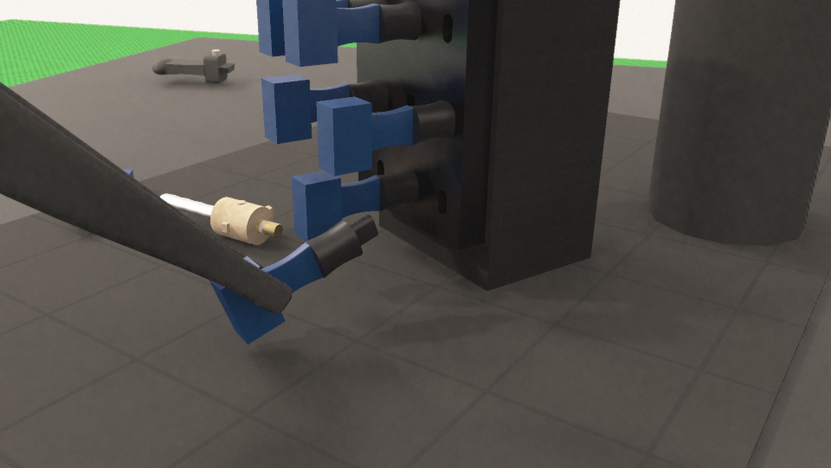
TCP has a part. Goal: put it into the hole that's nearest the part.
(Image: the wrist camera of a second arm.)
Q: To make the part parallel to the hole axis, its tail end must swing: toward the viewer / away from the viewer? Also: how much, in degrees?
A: toward, 8°

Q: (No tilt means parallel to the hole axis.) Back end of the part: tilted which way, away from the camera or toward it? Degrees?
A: Away from the camera, 8°

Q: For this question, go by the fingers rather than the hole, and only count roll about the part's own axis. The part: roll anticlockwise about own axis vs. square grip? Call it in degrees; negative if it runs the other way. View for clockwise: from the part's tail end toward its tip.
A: -1

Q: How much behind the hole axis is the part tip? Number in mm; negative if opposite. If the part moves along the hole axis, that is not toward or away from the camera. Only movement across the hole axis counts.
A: -2.1

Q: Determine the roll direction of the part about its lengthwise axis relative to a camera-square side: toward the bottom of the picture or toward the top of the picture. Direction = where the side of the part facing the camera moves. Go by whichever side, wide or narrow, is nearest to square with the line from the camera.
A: down

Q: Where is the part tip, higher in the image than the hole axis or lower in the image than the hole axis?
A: lower

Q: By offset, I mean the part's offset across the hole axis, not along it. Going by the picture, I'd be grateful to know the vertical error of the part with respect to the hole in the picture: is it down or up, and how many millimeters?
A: Down, 1.7 mm

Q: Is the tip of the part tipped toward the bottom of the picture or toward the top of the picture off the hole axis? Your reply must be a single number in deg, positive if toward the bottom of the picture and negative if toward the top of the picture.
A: -16

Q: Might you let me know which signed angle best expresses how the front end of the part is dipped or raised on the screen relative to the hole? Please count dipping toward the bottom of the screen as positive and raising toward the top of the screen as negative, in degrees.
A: -16°
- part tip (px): x=373, y=224
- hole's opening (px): x=442, y=202
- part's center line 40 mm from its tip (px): x=256, y=294
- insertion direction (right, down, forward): [0.82, -0.21, 0.53]
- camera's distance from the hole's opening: 24.2 cm
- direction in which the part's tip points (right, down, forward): [0.79, -0.49, 0.38]
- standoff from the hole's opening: 27.4 mm
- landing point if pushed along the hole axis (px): x=447, y=207
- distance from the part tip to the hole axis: 2.7 mm
